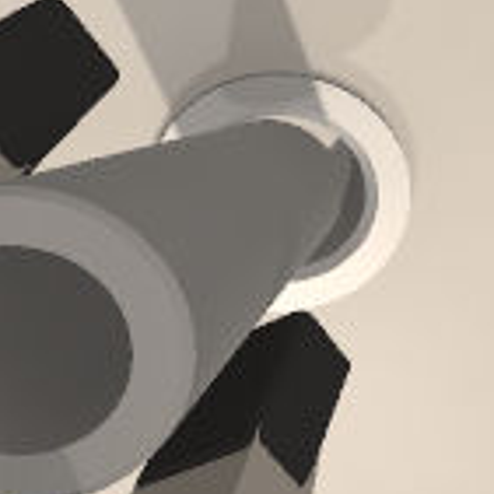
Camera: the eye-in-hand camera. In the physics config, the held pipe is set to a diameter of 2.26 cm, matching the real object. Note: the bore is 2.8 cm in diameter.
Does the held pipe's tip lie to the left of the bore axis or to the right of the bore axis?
left
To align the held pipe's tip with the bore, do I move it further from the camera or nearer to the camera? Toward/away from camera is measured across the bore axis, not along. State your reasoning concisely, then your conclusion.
Leading end at (271, 189), bore at (284, 197)
Gap along the axis ≈ 8.9 mm
Pushed straight in, it lands at (267, 172)
Its miss has a component of 27.6 px nearer to the camera
Scale that way ≈ 5.6 px/mm
Offset = 27.6 / 5.6 = 4.9 mm
So: further
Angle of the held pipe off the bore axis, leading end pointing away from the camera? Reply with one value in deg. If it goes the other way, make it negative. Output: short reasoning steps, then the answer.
Leading end at (271, 189)
50 mm back along its center line: (204, 231)
If it were straight, that would be at (294, 318)
The difference has a component of 93.6 px nearer to the camera
At about 7.58 px/mm, that's 93.6 / 7.58 = 12.3 mm
Its rear end leans asin(12.3 / 50) = 14° that way, so its leading end points further from the camera
So: 14
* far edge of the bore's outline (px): (298, 271)
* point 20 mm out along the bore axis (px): (293, 239)
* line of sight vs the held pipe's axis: 10°
